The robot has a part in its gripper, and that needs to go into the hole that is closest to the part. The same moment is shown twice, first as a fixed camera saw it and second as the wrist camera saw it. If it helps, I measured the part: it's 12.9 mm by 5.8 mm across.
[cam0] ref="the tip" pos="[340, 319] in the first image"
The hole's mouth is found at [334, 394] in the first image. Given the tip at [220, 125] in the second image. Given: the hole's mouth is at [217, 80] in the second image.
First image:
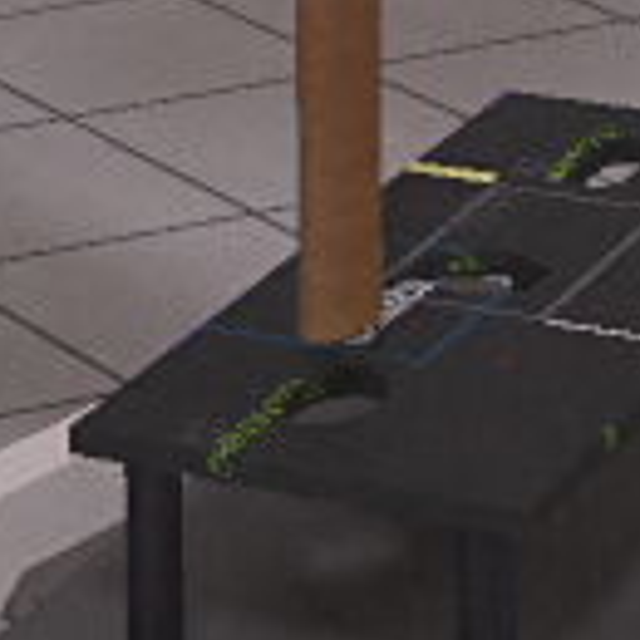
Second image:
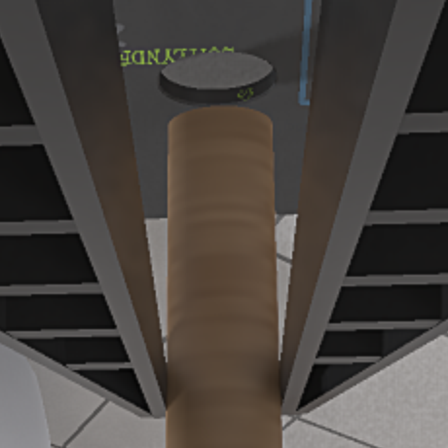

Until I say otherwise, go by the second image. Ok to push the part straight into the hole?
Yes. It's lined up and straight, so guide it straight in.
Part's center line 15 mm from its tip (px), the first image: [339, 154]
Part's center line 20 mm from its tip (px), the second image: [221, 256]
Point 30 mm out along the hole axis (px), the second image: [220, 274]
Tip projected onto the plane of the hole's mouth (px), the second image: [219, 83]
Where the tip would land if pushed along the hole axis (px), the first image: [341, 394]
